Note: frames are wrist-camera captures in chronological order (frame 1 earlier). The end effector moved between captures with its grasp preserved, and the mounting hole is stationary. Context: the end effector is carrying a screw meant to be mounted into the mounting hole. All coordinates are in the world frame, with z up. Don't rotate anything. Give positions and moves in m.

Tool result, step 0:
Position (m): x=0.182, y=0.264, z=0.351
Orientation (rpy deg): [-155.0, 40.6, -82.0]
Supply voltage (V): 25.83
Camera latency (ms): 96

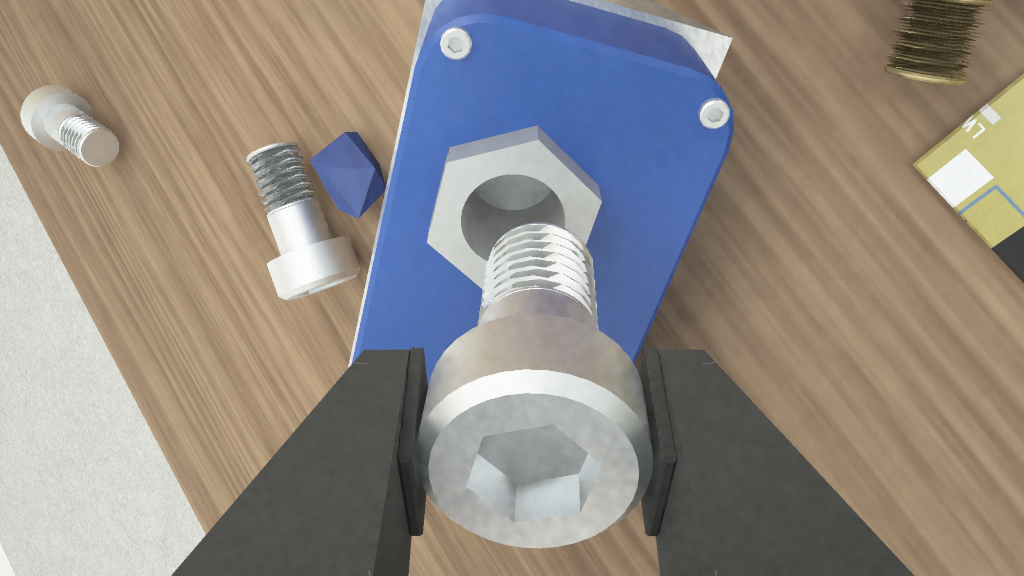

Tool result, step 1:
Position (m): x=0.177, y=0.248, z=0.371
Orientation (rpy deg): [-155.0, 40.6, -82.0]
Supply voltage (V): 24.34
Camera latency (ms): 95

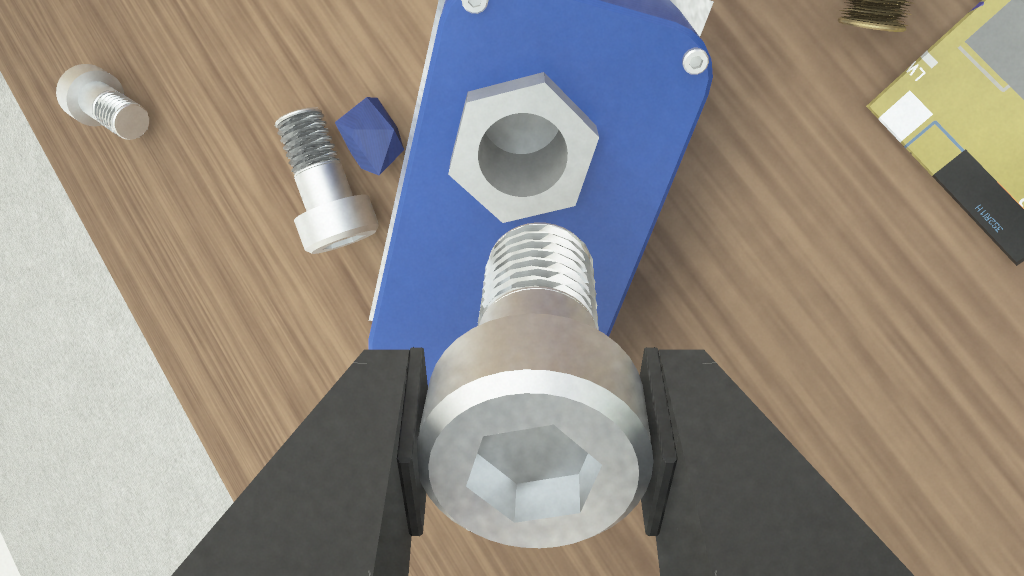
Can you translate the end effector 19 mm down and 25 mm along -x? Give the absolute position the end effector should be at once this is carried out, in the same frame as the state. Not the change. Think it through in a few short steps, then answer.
Now at x=0.177, y=0.248, z=0.371
Move by x=-0.025, y=0.000, z=-0.019
x: 0.177 - 0.025 = 0.152
y: 0.248 + 0.000 = 0.248
z: 0.371 - 0.019 = 0.352
Answer: x=0.152, y=0.248, z=0.352
